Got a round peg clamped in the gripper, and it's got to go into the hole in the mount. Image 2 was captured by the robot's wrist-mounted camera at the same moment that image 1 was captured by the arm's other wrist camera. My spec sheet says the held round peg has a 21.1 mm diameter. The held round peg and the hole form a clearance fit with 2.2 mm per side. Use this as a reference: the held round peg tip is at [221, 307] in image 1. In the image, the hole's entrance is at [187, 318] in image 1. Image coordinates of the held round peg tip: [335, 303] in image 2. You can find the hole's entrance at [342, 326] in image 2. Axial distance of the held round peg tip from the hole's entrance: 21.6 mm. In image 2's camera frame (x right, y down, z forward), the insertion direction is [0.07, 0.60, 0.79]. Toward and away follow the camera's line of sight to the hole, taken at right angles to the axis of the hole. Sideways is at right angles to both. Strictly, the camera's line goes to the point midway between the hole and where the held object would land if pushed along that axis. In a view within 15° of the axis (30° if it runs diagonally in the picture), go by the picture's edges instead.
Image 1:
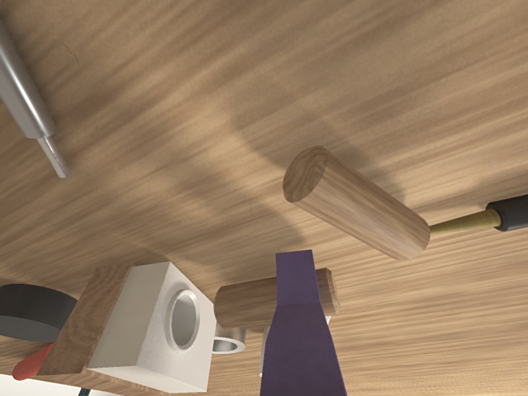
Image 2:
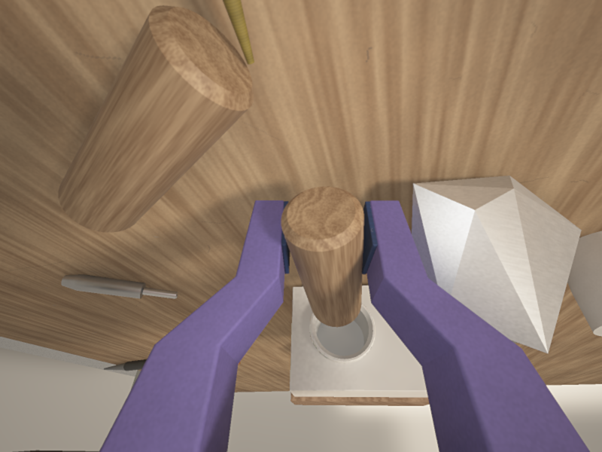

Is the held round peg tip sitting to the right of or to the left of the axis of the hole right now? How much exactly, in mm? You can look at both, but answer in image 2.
left, 4 mm

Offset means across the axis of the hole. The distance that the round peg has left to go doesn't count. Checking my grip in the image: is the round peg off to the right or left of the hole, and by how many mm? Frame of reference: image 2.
Left, 4 mm

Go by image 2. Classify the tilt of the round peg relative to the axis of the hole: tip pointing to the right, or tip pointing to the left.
right

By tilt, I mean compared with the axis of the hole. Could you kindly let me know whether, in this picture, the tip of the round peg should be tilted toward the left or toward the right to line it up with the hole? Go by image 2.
The tip should be tilted toward the left.

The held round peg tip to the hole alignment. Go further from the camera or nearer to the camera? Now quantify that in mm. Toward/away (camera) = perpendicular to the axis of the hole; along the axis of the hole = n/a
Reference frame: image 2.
nearer, 2 mm

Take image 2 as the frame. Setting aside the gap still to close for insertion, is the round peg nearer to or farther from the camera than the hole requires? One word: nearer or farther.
farther
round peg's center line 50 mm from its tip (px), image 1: [313, 293]
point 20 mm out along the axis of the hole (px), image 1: [220, 315]
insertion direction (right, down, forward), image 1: [-0.96, 0.19, 0.19]
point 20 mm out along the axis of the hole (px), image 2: [344, 311]
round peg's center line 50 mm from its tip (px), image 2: [324, 235]
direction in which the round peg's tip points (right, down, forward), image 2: [0.16, 0.60, 0.78]
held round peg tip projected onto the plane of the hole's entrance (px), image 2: [334, 320]
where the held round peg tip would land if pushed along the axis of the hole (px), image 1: [185, 311]

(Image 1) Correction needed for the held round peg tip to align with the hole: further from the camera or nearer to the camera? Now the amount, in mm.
further, 2 mm

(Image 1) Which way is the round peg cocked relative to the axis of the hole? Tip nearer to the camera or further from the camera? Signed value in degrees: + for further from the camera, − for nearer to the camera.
+5.0

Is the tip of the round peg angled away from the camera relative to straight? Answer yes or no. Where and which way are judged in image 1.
yes
